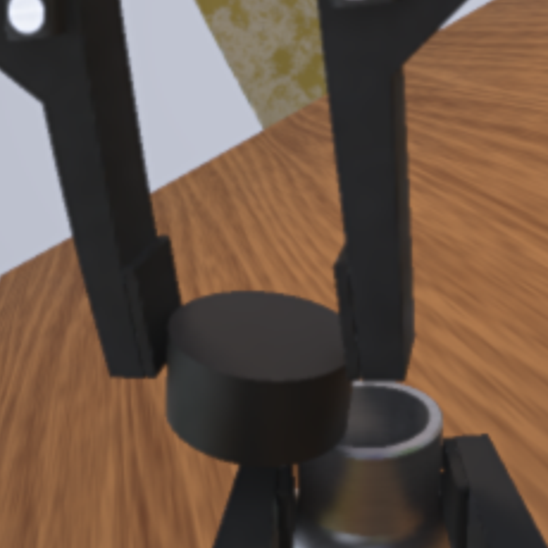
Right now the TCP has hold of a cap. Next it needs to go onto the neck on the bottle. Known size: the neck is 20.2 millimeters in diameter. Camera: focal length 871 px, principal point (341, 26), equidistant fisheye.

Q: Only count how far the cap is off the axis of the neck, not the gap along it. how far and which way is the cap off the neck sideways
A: 15 mm left

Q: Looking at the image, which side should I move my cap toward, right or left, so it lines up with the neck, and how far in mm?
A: Right, 15 mm

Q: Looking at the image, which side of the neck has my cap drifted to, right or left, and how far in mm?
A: Left, 15 mm

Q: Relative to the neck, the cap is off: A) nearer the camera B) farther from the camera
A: A

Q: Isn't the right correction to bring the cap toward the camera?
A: No

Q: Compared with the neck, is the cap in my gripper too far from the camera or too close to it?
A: It's too close to the camera.

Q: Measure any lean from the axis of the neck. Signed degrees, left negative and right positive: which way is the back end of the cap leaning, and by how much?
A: +7°
